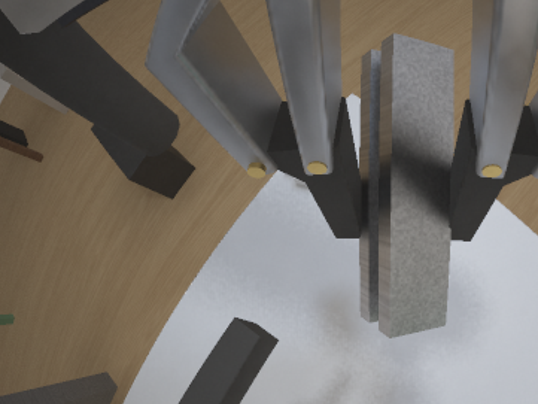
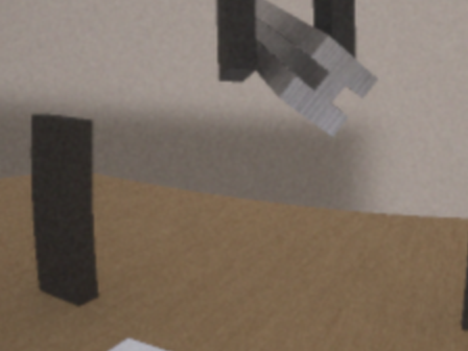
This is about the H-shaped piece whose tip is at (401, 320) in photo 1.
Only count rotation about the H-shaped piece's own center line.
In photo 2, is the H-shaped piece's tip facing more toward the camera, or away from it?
Toward

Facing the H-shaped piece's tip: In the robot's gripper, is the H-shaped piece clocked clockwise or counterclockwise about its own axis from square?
Clockwise

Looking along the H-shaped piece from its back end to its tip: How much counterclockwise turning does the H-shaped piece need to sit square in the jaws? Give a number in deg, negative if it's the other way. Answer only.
-31
